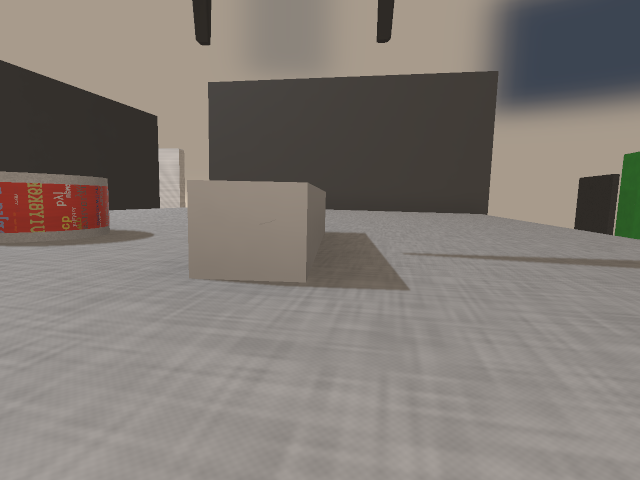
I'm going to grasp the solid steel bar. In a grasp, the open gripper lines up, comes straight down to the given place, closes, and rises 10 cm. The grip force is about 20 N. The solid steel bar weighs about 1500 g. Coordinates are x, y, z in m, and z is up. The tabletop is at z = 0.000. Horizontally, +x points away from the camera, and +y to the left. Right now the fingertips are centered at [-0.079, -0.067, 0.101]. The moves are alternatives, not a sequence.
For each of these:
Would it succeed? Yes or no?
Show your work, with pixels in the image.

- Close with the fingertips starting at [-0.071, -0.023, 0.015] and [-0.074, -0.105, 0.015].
Open fingertips: [208, 215] and [361, 219]
Their height above the table: 0.015 m
Way in: clear.
The fingers overlap it by 0.015 m from their tips.
Width at the pads: 0.036 m
Once gripped, the pads press on it head-on.
Weight: about 1500 g
Center of mass: [285, 217], 0.001 m horizontally from the middle of where it's gripped
The pads can hold that.
Answer: Yes

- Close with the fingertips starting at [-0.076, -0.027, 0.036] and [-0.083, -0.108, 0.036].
Open fingertips: [211, 176] and [371, 179]
Their height above the table: 0.036 m
Way in: clear.
Between the pads: nothing. They close 0.005 m short of it.
Answer: No

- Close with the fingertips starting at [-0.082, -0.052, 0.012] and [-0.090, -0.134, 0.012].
Open fingertips: [258, 224] and [424, 229]
Their height above the table: 0.012 m
Way in: a finger hits the solid steel bar at [251, 188].
Answer: No

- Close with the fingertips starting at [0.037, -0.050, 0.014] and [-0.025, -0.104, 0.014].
Open fingertips: [280, 210] and [351, 215]
Their height above the table: 0.014 m
Way in: clear.
The fingers overlap it by 0.016 m from their tips.
They meet a corner or a slope.
That's too steep for friction to hold.
Answer: No

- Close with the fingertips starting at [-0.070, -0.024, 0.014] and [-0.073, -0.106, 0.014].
Open fingertips: [210, 216] and [362, 220]
Their height above the table: 0.014 m
Way in: clear.
The fingers overlap it by 0.016 m from their tips.
Width at the pads: 0.036 m
Once gripped, the pads press on it head-on.
Weight: about 1500 g
Center of mass: [285, 217], 0.001 m horizontally from the middle of where it's gripped
The pads can hold that.
Answer: Yes
